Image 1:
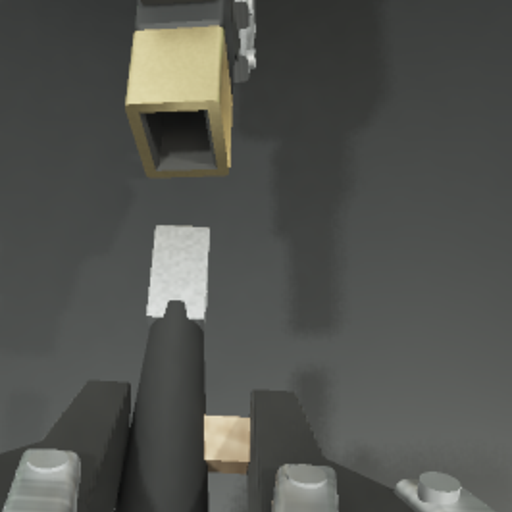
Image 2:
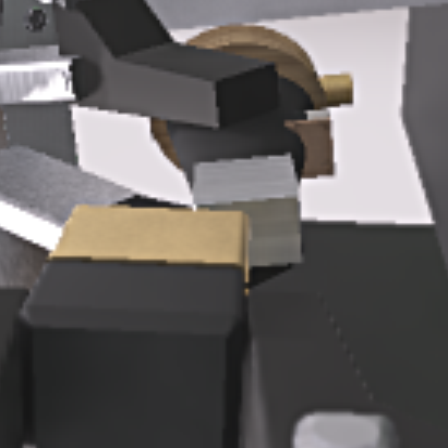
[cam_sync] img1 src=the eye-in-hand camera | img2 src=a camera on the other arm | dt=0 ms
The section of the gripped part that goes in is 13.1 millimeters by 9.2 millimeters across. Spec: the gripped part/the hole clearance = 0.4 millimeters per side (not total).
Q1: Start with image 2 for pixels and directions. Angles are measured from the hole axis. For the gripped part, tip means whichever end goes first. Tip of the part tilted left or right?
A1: Right
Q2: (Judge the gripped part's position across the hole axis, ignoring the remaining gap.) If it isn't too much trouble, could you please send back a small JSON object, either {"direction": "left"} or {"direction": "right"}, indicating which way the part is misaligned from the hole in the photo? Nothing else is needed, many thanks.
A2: {"direction": "right"}
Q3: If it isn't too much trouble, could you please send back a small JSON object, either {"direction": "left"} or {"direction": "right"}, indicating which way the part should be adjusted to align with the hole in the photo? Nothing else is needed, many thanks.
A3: {"direction": "left"}
